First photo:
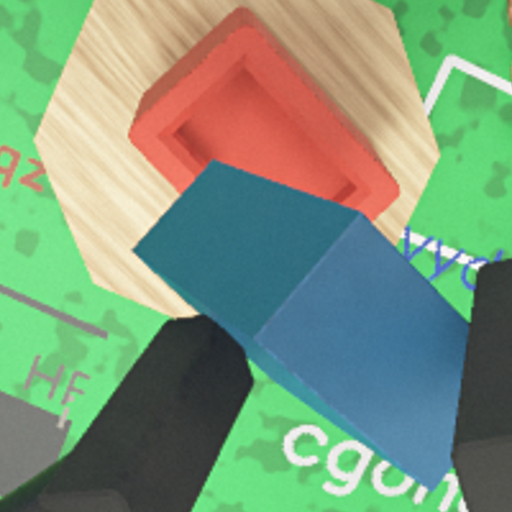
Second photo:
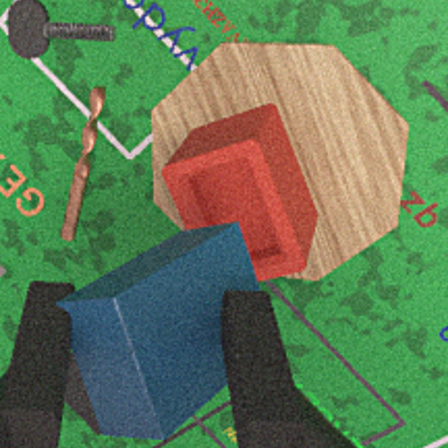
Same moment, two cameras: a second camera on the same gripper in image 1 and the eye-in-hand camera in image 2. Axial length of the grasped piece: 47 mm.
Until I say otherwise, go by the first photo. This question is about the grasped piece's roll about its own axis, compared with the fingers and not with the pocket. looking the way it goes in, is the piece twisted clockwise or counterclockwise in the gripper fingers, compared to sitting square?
counterclockwise
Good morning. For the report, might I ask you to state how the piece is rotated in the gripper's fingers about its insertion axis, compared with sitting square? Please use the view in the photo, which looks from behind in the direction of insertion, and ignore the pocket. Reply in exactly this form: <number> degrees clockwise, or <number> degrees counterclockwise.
27 degrees counterclockwise
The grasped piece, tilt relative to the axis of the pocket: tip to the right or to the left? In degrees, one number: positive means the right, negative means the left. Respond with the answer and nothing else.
-20
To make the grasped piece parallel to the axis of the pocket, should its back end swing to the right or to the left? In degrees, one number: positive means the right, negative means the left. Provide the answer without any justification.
-20
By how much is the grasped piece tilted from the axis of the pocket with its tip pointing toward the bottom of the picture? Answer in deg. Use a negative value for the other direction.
4
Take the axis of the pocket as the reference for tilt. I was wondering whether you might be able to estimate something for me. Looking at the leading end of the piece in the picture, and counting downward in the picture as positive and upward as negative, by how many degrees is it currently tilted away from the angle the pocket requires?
+4°
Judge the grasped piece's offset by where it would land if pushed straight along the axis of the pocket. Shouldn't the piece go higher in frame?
Yes
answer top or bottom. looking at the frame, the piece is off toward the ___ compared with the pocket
bottom
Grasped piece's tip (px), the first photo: (242, 273)
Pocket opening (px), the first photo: (265, 164)
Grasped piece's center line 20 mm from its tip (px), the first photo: (297, 305)
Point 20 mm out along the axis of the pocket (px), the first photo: (271, 191)
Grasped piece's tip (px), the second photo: (228, 283)
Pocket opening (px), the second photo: (233, 219)
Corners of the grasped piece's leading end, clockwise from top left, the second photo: (181, 230), (238, 220), (277, 339), (219, 342)
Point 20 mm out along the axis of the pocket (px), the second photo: (219, 248)
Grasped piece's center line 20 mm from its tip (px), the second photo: (183, 316)
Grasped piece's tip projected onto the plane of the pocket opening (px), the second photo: (258, 211)
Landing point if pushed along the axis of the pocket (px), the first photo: (235, 195)
